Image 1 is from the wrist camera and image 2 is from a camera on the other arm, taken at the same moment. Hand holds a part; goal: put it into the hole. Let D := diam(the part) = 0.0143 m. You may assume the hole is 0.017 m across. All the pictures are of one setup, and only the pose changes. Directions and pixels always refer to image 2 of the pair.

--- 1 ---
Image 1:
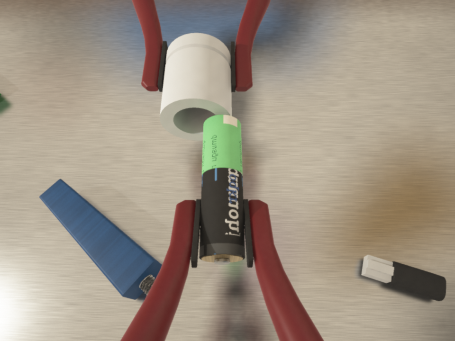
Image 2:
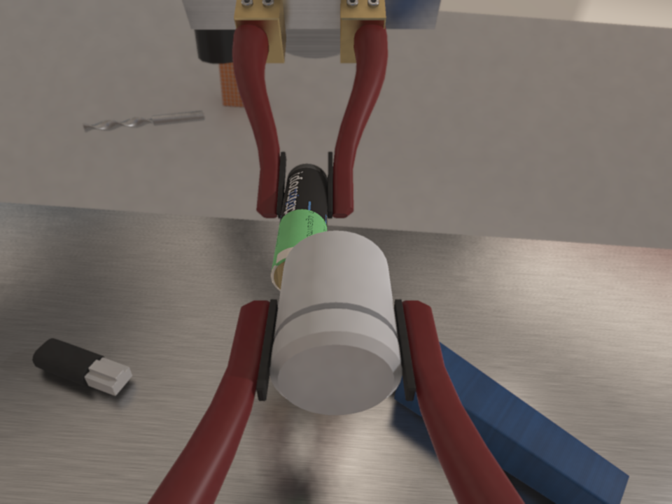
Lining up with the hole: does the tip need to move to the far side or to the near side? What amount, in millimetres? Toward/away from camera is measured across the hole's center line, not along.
Near side, 2.6 mm
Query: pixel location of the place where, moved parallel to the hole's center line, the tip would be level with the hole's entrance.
(298, 278)
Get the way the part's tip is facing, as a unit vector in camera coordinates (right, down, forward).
[0.00, 0.62, -0.78]

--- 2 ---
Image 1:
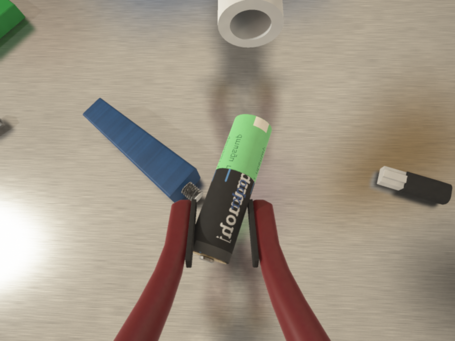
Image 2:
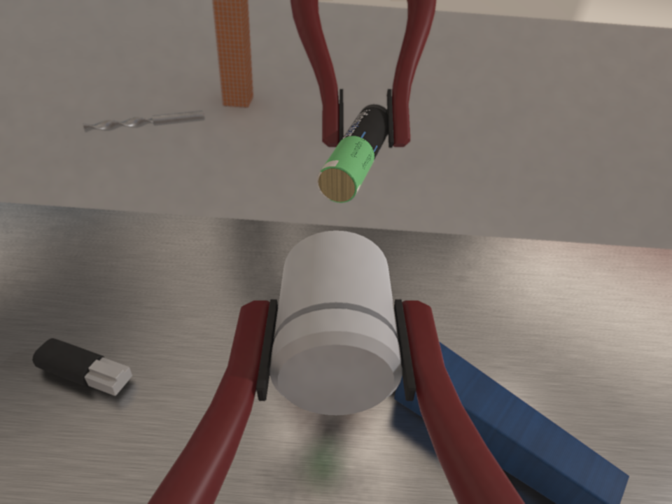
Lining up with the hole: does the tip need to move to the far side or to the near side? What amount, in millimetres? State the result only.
0.0 mm
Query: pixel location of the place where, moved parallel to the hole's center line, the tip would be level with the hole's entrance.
(336, 273)
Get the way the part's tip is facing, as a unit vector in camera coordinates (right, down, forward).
[-0.33, 0.64, -0.70]
